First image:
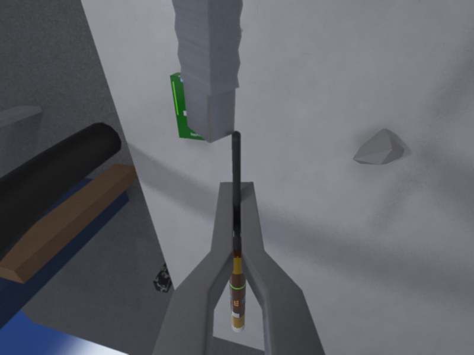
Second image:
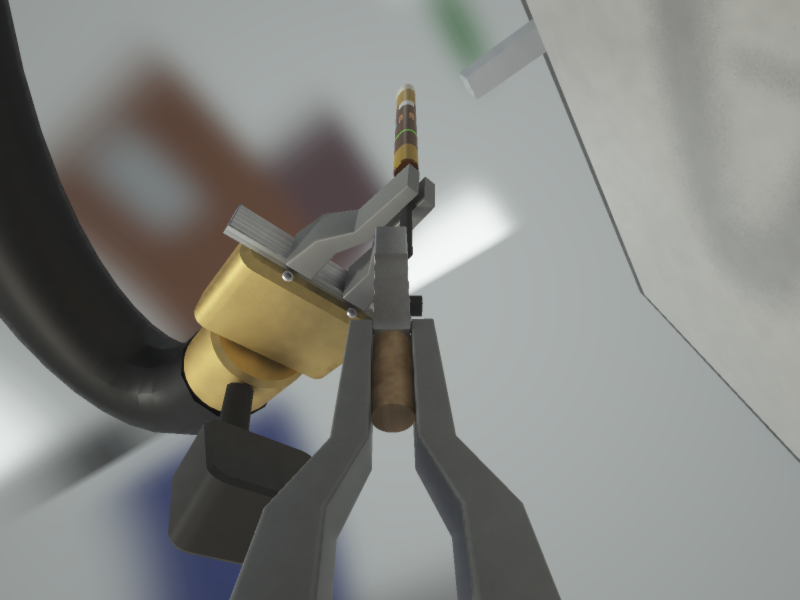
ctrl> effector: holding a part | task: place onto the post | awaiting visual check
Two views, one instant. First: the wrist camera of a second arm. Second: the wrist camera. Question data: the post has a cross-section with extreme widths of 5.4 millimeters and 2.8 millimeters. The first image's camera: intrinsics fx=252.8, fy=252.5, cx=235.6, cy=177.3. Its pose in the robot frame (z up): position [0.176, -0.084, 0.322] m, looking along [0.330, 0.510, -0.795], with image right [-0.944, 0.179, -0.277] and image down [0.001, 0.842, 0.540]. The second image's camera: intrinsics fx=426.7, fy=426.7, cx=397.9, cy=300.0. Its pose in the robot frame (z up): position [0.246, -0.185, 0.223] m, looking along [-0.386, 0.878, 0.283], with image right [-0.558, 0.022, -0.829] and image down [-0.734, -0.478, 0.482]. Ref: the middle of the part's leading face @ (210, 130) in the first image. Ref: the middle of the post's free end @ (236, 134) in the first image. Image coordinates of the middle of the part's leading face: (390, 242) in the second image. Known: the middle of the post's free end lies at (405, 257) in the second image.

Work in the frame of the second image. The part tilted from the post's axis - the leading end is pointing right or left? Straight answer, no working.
left

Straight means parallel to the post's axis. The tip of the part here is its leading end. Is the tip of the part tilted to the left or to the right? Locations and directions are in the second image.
The tip is tilted to the left.

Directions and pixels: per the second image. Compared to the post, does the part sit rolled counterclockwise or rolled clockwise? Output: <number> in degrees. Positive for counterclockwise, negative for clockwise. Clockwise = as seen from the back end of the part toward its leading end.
40

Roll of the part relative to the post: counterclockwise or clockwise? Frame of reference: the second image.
counterclockwise

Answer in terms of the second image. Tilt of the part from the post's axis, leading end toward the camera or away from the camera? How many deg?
toward, 2 deg

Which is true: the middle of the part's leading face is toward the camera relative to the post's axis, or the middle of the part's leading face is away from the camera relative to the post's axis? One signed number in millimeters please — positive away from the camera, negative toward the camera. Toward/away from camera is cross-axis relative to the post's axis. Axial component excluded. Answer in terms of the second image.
-6.4

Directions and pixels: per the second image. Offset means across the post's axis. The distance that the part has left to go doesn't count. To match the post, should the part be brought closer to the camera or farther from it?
Farther
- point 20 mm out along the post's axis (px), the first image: (235, 66)
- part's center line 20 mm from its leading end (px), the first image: (208, 62)
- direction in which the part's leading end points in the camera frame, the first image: [-0.04, 0.74, 0.67]
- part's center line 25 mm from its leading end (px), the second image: (391, 297)
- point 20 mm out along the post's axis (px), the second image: (405, 299)
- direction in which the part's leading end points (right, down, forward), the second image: [-0.02, -0.71, 0.71]
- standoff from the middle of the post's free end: 0.4 mm
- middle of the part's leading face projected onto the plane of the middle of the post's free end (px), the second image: (390, 241)
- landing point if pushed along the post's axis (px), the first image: (210, 131)

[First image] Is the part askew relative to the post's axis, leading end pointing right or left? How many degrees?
left, 3 deg

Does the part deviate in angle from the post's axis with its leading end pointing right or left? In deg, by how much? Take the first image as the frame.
left, 3 deg

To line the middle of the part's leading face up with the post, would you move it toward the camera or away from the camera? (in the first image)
toward
